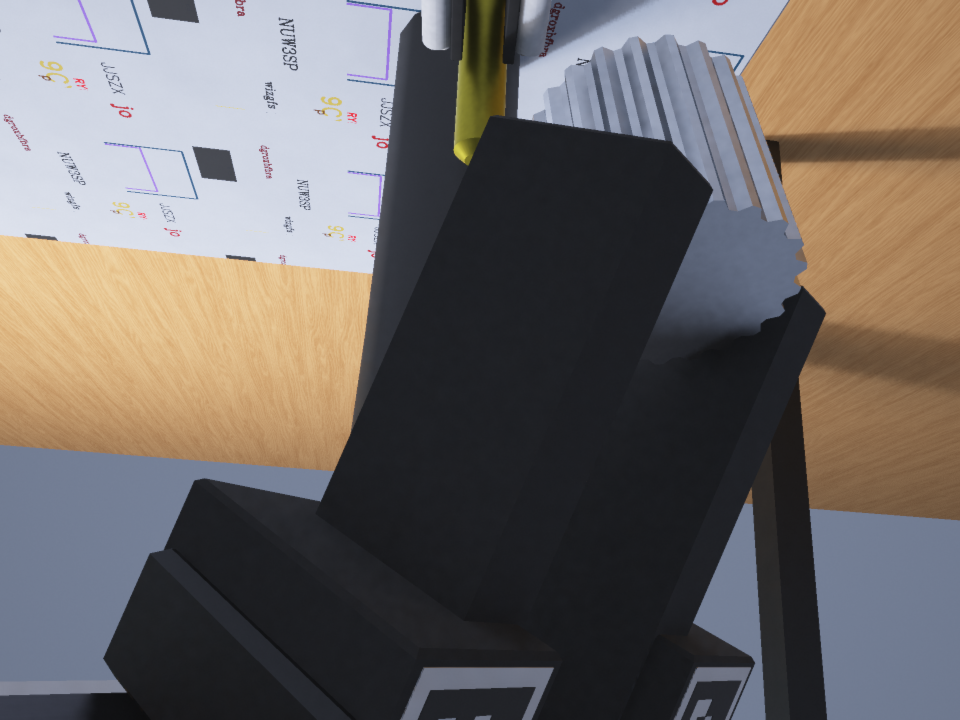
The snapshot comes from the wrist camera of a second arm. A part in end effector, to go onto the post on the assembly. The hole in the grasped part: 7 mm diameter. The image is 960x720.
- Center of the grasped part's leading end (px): (637, 130)
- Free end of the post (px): (478, 161)
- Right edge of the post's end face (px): (491, 161)
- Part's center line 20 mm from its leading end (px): (670, 269)
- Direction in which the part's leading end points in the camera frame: [-0.05, -0.82, 0.58]
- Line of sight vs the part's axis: 42 deg
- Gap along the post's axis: 7 mm
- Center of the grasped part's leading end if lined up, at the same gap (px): (475, 206)
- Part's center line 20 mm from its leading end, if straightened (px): (640, 301)
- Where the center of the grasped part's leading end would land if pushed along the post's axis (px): (636, 77)
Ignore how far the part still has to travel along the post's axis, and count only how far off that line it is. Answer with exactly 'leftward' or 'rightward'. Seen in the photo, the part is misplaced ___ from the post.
rightward
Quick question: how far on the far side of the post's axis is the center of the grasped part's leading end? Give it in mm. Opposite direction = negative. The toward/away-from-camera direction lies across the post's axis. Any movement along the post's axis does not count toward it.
-18
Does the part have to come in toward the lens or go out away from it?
out
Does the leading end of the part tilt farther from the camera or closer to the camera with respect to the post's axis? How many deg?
Farther, 17 deg
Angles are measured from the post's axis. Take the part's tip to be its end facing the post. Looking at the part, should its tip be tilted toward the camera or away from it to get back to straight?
toward
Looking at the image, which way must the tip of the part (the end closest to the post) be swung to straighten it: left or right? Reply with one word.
right
